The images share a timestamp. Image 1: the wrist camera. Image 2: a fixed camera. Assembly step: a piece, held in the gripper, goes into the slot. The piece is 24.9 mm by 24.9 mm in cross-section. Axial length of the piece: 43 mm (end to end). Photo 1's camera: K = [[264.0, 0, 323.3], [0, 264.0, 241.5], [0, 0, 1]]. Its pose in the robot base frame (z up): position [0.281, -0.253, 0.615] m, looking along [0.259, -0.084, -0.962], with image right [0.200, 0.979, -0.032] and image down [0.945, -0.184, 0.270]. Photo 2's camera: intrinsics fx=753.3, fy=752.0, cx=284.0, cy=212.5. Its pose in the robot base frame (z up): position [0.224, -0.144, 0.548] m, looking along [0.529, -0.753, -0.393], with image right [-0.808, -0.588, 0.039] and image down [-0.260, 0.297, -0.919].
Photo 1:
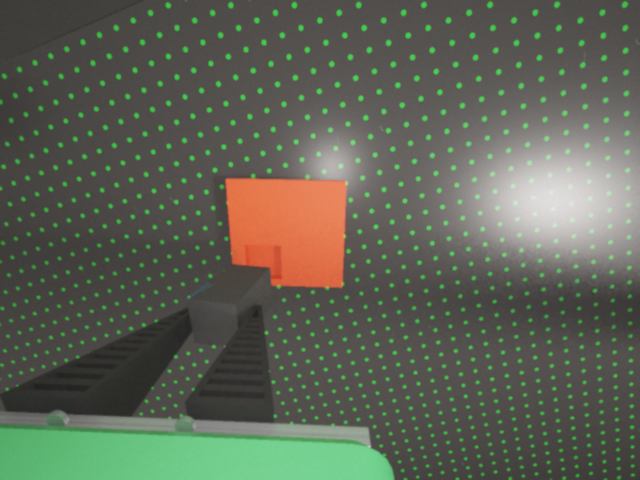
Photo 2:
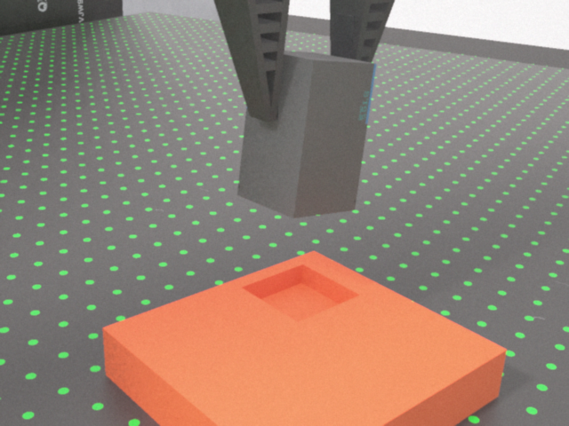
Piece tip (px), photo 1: (252,283)
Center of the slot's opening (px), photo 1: (263,262)
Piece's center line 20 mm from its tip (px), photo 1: (237,299)
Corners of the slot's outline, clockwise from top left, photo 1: (244,244), (280,245), (281,279), (247,278)
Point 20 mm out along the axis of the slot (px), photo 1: (255,272)
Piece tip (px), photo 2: (295,202)
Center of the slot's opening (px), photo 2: (300,291)
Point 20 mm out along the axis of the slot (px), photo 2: (303,232)
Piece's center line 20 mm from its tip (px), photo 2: (304,136)
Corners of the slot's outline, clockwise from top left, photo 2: (241,287), (302,264), (360,295), (297,322)
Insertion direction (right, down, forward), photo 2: [-0.04, 0.92, 0.39]
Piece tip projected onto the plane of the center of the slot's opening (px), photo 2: (291,286)
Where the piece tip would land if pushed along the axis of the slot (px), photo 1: (264,267)
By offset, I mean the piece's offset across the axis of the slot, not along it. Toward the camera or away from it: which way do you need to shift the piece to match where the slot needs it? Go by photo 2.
Toward
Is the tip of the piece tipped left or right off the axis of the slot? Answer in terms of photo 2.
Left
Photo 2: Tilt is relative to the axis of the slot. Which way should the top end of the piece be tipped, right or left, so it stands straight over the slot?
It should be tipped left.
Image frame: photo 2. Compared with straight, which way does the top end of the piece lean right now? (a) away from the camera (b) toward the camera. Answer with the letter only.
a
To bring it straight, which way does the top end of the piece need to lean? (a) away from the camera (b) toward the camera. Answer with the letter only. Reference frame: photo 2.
b
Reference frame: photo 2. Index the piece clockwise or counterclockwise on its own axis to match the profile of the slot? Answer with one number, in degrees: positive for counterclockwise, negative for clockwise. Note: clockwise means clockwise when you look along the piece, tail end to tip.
0.0
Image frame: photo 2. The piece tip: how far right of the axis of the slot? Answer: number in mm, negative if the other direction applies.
-2.8
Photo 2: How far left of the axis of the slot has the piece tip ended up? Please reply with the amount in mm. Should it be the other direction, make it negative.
2.8
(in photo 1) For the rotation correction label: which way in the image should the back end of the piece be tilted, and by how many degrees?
Right, 8.6°
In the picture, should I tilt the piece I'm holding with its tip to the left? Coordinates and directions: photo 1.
Yes
